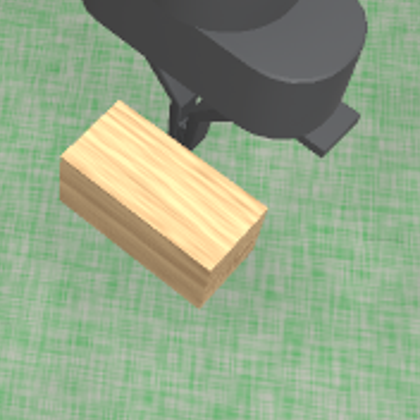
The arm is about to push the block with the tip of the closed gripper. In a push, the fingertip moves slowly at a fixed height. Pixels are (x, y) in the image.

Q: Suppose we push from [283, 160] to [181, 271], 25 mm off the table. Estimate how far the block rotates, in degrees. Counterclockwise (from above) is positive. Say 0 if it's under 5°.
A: -49
